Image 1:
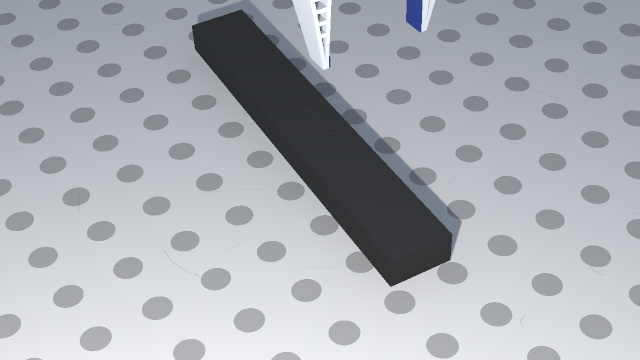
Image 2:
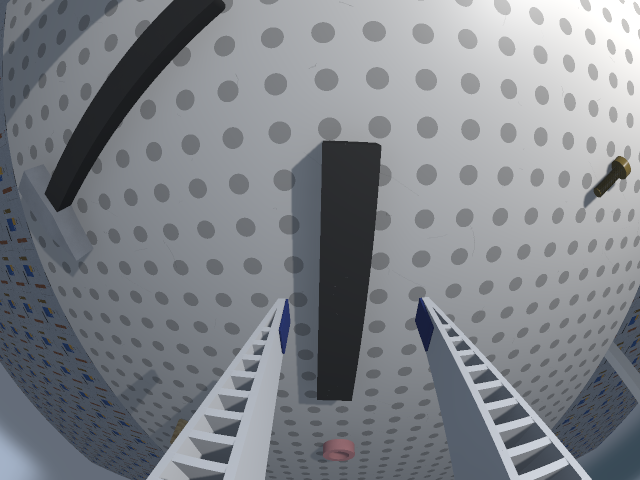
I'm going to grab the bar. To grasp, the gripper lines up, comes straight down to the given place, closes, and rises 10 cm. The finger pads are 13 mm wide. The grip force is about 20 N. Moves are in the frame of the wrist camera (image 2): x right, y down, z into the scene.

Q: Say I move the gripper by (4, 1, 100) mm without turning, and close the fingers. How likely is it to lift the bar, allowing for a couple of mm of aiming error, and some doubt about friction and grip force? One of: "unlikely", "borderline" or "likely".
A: unlikely

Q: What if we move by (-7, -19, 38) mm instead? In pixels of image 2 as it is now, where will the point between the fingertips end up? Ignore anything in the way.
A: (333, 259)

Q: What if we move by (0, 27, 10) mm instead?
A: (350, 359)

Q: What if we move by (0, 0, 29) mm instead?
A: (347, 297)

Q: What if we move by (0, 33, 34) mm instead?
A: (345, 353)

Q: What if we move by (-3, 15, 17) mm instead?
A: (343, 332)

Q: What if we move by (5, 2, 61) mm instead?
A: (351, 291)

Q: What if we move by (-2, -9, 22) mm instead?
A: (344, 283)

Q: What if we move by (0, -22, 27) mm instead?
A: (348, 256)
